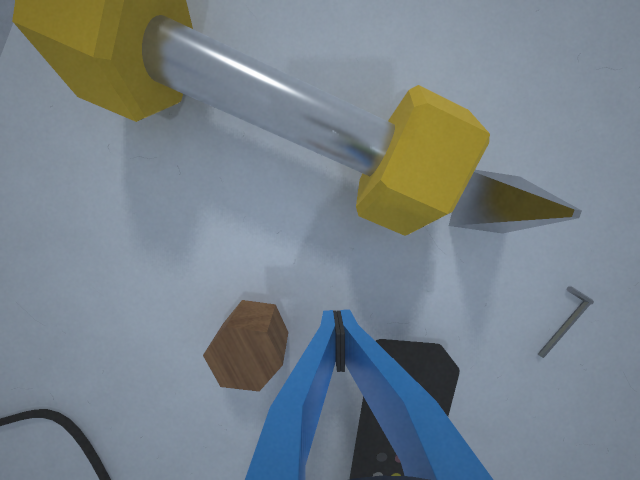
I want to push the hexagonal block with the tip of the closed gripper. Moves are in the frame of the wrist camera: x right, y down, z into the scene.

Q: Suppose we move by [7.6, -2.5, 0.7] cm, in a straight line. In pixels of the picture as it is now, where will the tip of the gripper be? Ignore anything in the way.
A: [465, 281]

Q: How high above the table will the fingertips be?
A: 0.7 cm

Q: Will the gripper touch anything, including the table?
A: No.
